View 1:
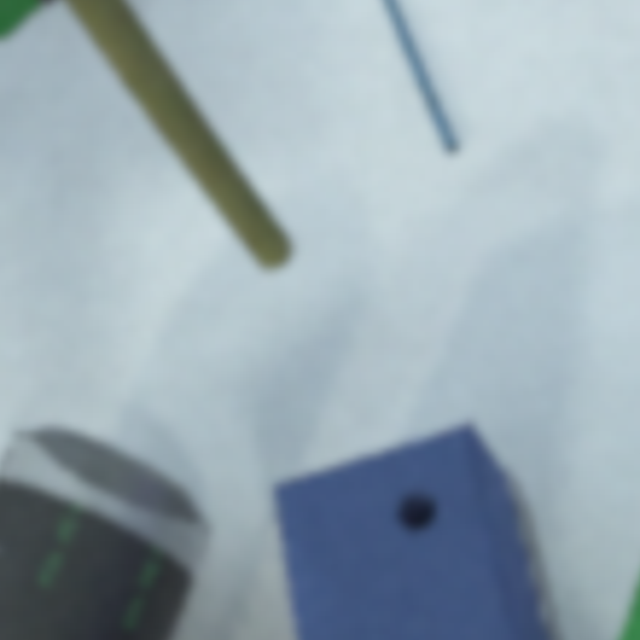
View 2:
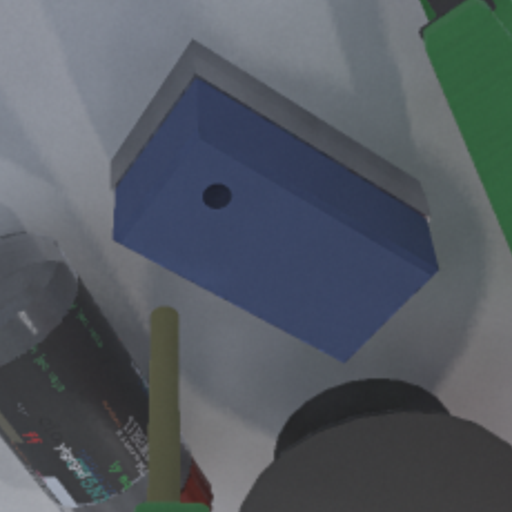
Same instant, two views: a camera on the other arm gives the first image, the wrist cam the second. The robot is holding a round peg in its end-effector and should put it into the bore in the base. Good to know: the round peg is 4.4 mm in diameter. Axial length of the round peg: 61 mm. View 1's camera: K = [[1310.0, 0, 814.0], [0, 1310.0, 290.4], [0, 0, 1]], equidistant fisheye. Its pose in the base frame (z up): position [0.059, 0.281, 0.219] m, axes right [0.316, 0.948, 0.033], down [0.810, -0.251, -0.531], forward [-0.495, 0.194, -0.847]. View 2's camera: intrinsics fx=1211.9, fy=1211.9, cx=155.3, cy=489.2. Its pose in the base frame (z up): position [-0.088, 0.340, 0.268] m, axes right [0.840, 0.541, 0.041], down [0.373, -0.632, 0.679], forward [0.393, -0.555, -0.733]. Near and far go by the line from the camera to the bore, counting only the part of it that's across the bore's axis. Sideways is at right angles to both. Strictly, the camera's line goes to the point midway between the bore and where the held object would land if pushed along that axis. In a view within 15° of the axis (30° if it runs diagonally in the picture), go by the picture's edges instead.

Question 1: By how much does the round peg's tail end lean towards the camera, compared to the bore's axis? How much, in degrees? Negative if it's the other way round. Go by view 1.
0

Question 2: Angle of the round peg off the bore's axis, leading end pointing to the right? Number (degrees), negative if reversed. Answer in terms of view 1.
1

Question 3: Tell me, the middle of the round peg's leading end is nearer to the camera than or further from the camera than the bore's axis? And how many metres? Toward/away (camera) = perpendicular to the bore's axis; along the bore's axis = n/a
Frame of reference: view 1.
Further, 0.010 m
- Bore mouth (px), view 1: (417, 511)
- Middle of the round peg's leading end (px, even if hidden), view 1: (277, 255)
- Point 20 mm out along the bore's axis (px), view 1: (360, 446)
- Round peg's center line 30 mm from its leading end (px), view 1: (145, 72)
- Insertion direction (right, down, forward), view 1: [0.06, 0.50, 0.86]
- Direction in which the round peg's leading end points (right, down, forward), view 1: [0.06, 0.50, 0.87]
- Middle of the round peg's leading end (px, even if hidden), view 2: (164, 314)
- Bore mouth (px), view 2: (217, 196)
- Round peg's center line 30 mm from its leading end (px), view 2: (164, 455)
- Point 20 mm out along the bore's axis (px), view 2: (220, 263)
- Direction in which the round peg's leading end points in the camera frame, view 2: [0.01, -0.74, 0.67]
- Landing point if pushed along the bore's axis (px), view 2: (165, 162)
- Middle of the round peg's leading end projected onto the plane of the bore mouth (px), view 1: (406, 428)
